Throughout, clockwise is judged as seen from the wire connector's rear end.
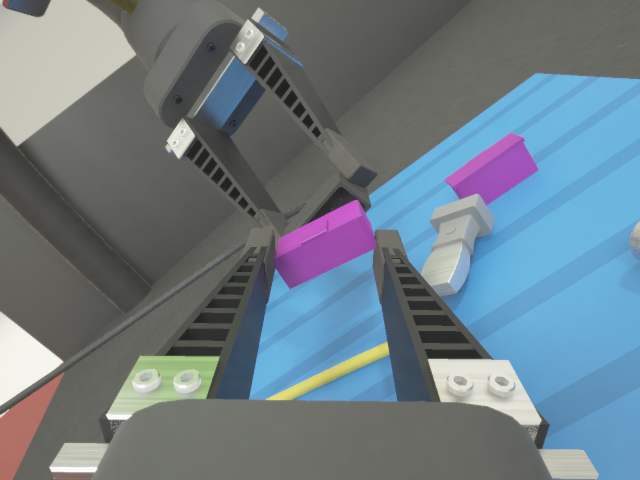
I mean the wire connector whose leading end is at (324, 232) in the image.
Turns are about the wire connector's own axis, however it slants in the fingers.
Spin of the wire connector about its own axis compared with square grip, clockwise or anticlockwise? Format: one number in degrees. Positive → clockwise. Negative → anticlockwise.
-29
